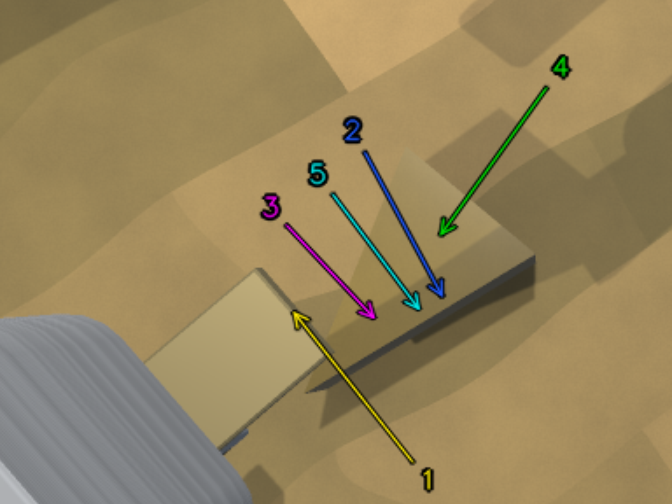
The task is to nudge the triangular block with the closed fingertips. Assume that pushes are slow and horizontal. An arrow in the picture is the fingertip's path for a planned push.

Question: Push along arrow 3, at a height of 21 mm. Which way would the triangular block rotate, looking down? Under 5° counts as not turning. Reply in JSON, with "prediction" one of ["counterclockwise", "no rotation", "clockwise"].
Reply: {"prediction": "counterclockwise"}
